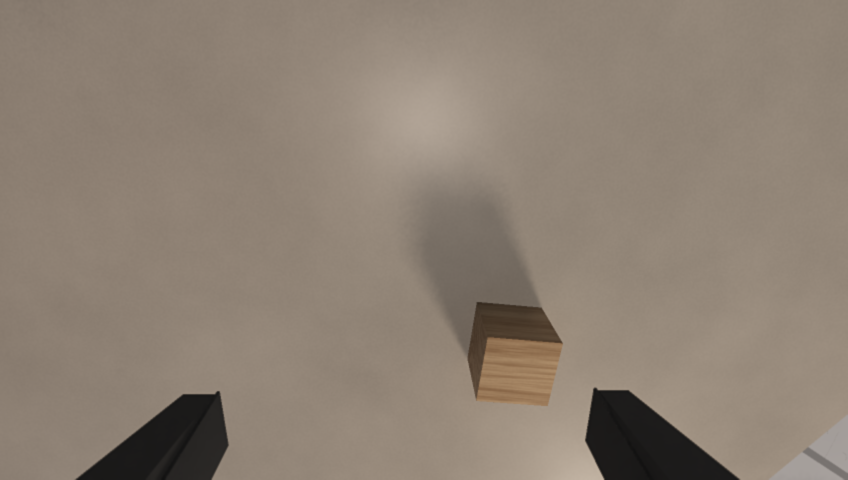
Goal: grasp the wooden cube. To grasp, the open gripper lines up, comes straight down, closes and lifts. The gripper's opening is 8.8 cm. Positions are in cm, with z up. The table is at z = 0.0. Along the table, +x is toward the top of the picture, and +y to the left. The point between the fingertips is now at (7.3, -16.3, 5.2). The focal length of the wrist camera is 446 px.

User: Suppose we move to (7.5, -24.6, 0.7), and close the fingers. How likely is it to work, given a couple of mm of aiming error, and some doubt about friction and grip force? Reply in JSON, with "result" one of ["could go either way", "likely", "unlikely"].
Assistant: {"result": "unlikely"}
